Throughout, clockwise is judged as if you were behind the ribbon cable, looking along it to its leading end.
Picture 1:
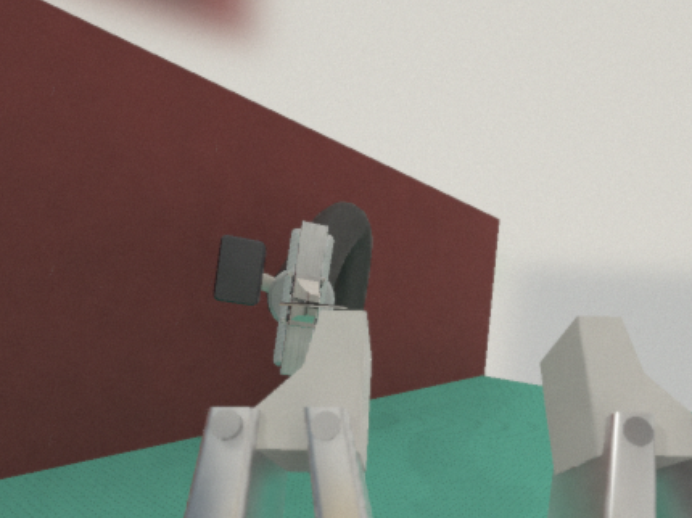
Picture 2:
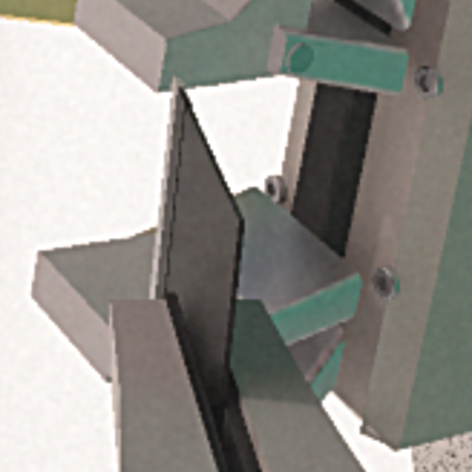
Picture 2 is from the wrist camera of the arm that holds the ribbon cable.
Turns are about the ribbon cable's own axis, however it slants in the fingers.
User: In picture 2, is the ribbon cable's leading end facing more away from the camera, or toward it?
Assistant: Away
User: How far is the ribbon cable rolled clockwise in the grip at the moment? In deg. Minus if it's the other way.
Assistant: 6
